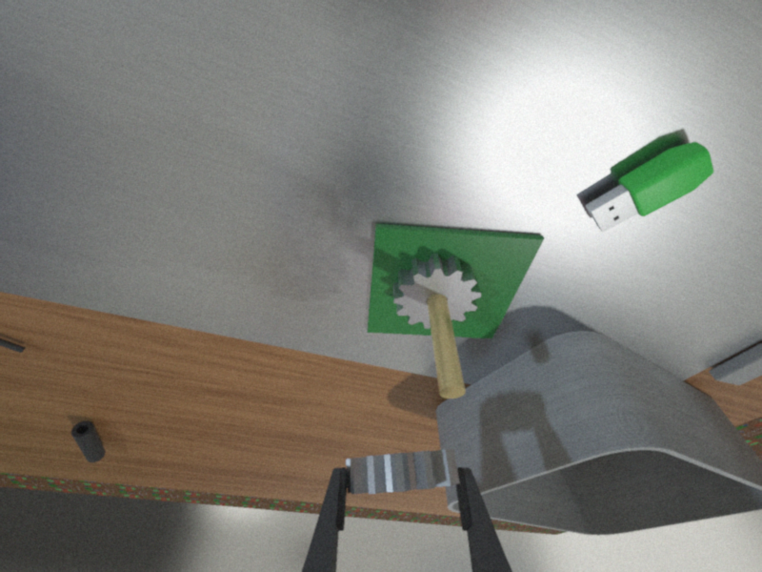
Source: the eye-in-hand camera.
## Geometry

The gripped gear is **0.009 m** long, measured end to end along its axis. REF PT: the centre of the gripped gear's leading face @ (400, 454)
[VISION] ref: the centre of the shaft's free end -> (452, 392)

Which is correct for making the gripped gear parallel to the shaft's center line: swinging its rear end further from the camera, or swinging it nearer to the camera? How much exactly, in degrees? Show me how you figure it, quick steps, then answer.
If it were straight, the gripped gear would be seen about 71° from end-on
It's seen about 89° from end-on
Its rear end leans 89 - 71 = 18° further from the camera, so its leading end points nearer to the camera
So: 18° nearer

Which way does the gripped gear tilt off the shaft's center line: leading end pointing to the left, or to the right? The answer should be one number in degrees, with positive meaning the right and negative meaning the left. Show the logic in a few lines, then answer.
Leading end at (400, 454)
10 mm back along its center line: (403, 489)
If it were straight, that would be at (401, 488)
The difference has a component of 1.2 px to the right
At about 3.15 px/mm, that's 1.2 / 3.15 = 0.4 mm
Its rear end leans asin(0.4 / 10) = 2° that way, so its leading end points to the left
So: -2

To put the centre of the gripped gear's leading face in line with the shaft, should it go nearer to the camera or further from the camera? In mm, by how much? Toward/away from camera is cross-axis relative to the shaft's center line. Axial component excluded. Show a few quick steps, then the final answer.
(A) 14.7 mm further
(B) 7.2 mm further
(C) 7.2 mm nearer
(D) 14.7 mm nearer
Leading end at (400, 454), shaft at (452, 392)
Gap along the axis ≈ 13.2 mm
Pushed straight on, it lands at (398, 415)
Its miss has a component of 19.8 px further from the camera
Scale that way ≈ 1.35 px/mm
Offset = 19.8 / 1.35 = 14.7 mm
So: D

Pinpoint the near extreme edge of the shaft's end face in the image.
(452, 386)

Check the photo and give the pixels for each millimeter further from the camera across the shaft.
1.5
